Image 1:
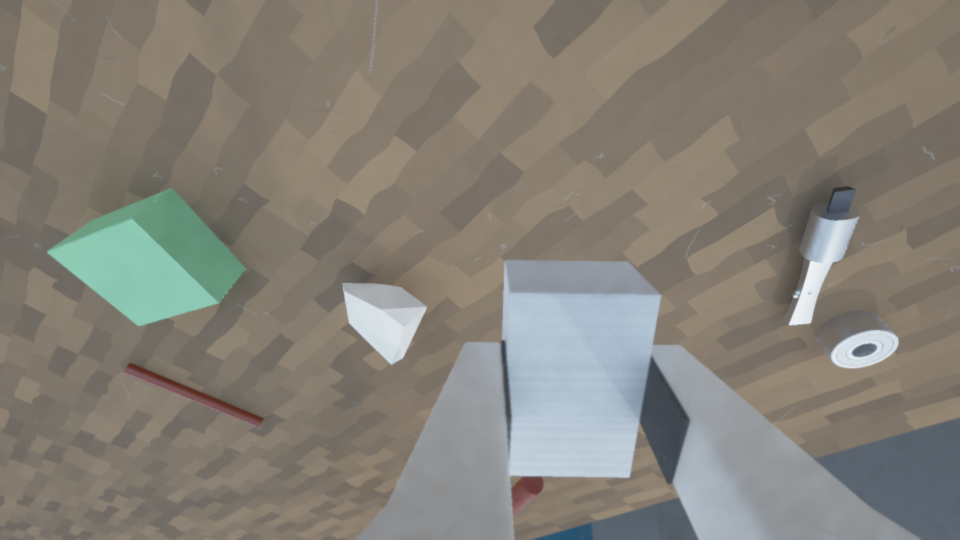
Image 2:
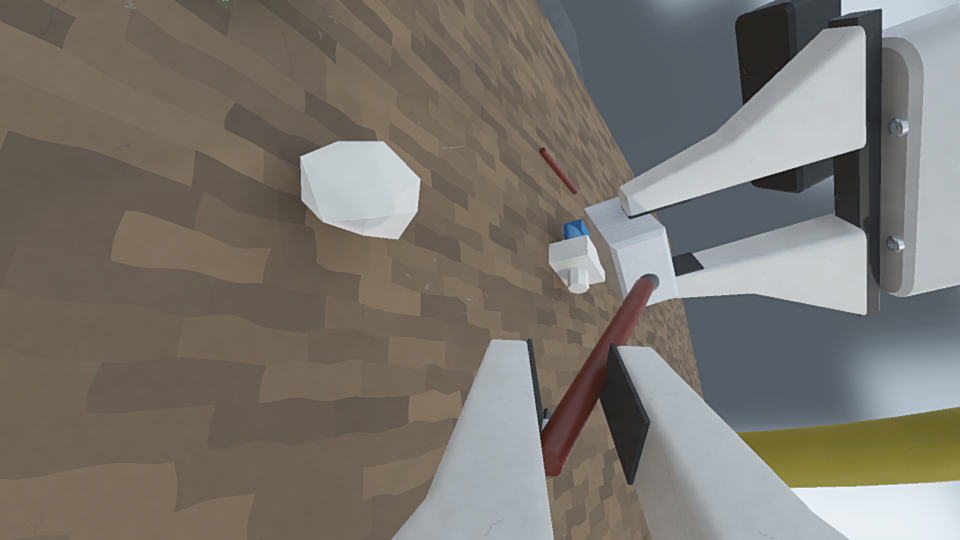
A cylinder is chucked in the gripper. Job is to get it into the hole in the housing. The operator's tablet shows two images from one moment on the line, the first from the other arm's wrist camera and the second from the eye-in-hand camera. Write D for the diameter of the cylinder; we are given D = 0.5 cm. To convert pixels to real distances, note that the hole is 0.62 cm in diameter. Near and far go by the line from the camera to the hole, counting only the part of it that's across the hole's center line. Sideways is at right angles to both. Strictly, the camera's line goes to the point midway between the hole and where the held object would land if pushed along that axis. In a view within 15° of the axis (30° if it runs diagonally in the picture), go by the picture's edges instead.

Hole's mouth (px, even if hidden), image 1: [574, 450]
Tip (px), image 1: [533, 482]
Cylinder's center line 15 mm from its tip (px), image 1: [514, 500]
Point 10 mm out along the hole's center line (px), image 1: [570, 487]
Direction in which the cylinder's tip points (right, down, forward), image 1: [0.21, -0.66, -0.72]
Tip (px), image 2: [644, 286]
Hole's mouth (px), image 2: [648, 283]
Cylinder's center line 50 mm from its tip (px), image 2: [582, 394]
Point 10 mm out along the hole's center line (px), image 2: [660, 299]
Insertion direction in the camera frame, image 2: [0.03, -0.42, 0.91]
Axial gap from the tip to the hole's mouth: 13 mm
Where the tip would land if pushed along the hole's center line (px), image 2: [629, 266]
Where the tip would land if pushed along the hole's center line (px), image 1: [536, 435]

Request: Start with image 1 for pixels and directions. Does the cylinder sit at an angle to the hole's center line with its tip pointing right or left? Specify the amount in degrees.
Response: Right, 17°

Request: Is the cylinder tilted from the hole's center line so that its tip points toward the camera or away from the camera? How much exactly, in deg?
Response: Toward, 24°

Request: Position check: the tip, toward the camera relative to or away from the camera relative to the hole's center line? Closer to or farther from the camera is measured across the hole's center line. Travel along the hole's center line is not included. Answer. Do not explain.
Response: Away

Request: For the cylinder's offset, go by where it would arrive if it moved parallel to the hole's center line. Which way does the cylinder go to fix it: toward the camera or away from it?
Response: Toward the camera, 2 mm.

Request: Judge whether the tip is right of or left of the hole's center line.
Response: Left

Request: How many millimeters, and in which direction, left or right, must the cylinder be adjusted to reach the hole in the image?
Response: 8 mm, right

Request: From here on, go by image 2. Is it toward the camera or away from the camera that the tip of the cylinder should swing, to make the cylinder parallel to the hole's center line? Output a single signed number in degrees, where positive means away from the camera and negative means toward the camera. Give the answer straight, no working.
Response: -21

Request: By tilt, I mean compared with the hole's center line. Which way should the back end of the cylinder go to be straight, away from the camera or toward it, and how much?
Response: Away from the camera, 21 degrees.
